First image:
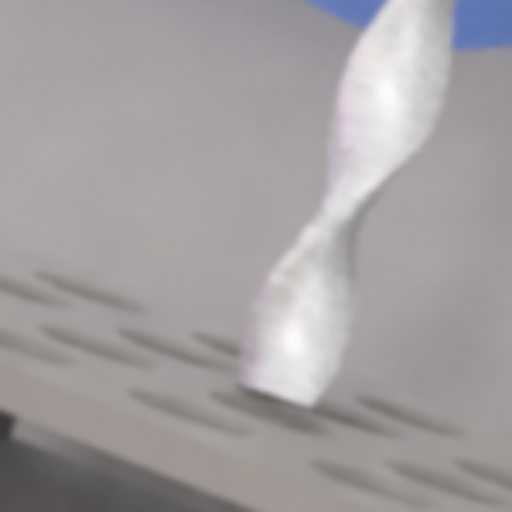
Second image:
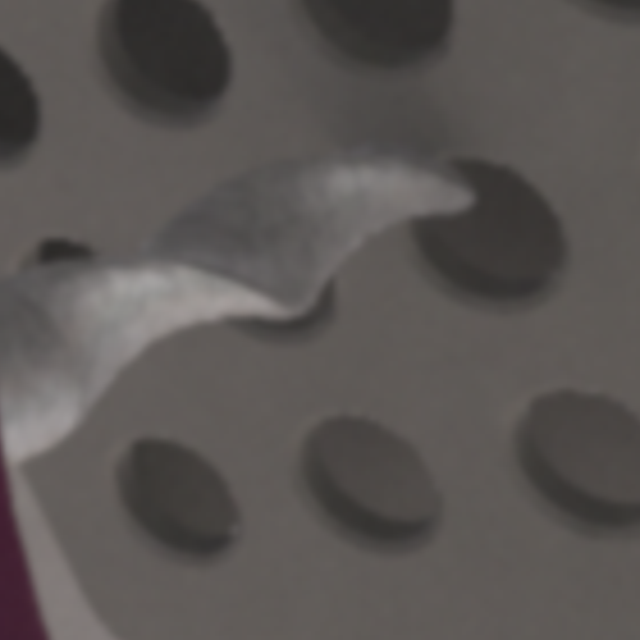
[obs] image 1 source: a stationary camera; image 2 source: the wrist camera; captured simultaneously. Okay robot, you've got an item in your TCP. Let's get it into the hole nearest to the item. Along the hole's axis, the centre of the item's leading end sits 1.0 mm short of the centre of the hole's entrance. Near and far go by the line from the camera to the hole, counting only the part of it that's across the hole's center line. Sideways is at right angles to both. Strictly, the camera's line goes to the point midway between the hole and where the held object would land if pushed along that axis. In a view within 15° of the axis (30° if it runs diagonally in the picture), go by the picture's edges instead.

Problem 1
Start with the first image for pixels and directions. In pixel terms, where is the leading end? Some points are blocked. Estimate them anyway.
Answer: [272, 396]
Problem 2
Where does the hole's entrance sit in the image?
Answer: [271, 414]
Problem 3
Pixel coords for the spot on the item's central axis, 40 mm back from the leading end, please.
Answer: [403, 63]
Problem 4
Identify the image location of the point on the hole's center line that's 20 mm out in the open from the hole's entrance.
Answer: [329, 241]
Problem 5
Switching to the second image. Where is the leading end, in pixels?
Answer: [410, 177]
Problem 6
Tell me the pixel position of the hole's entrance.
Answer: [479, 234]
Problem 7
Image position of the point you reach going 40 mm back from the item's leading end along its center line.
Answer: [112, 319]
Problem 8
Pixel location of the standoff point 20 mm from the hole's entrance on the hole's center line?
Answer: [374, 358]
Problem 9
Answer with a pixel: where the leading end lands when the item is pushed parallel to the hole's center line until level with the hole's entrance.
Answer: [415, 172]
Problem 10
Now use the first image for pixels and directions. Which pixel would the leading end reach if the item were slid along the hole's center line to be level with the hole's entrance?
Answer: [269, 405]
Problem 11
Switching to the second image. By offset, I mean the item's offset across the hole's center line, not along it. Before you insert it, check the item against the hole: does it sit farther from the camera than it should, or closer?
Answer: Closer
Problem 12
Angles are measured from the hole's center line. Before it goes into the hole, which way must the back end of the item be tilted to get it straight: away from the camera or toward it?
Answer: The back end must be tilted 5° away from the camera.
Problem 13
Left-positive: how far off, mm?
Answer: 7.0 mm
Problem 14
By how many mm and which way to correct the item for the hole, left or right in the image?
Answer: 7.0 mm right
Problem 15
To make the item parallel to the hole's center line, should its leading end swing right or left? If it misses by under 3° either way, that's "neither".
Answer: left
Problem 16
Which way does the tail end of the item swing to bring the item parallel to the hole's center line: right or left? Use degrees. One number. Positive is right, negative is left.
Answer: 12
